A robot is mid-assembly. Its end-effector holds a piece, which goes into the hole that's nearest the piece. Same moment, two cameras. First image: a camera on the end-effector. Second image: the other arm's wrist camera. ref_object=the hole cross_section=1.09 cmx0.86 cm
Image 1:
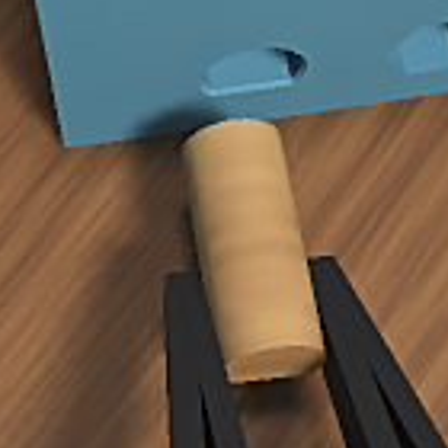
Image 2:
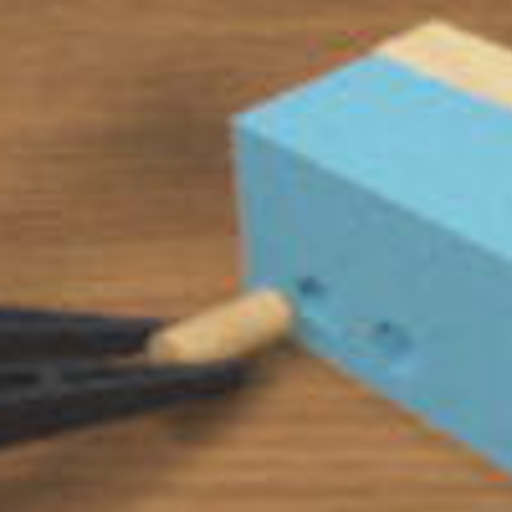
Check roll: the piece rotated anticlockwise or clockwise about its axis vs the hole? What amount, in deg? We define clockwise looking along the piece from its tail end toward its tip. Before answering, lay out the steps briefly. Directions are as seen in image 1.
Across its tip, its midline runs from (181,150) to (279,141)
Matched to the hole, that would run from (181,153) to (280,138)
So it's rolled about 6° clockwise
Answer: 6 deg clockwise
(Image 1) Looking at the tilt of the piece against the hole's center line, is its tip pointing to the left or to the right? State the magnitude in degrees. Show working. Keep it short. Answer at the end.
Tip at (231,146)
20 mm back along its center line: (263,317)
If it were straight, that would be at (261,324)
The difference has a component of 3.2 px to the right
At about 10.05 px/mm, that's 3.2 / 10.05 = 0.3 mm
Its tail end leans asin(0.3 / 20) = 1° that way, so its tip points to the left
Answer: 1 deg left
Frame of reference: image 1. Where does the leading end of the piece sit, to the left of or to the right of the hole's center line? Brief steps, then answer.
Tip at (231,146), hole at (253,75)
Gap along the axis ≈ 8.0 mm
Pushed straight in, it lands at (219,79)
Its miss has a component of 34.5 px to the left
Scale that way ≈ 9.14 px/mm
Offset = 34.5 / 9.14 = 3.8 mm
Answer: Left
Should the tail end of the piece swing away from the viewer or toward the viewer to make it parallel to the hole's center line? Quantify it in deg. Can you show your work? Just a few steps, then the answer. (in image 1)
Tip at (231,146)
20 mm back along its center line: (263,317)
If it were straight, that would be at (261,324)
The difference has a component of 5.7 px toward the viewer
At about 2.75 px/mm, that's 5.7 / 2.75 = 2.1 mm
Its tail end leans asin(2.1 / 20) = 6° that way, so its tip points away from the viewer
Answer: 6 deg away
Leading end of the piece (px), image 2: (272,315)
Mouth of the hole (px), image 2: (316,306)
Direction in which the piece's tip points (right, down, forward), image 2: [0.73, -0.35, 0.59]
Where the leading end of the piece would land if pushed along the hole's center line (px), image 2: (302,298)
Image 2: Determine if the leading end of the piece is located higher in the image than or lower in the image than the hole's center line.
Higher
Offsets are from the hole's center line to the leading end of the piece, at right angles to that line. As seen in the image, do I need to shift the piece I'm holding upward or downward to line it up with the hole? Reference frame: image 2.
downward
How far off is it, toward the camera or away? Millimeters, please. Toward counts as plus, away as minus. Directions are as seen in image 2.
-2.7 mm
